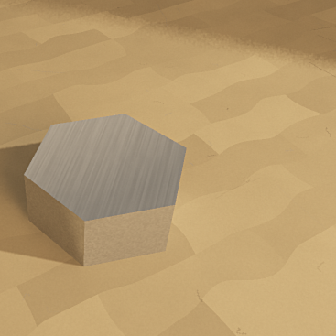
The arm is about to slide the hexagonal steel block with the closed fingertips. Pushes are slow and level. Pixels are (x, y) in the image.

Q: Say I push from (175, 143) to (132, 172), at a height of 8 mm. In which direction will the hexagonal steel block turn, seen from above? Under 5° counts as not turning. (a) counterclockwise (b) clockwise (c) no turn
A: c

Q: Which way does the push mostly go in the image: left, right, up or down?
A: left
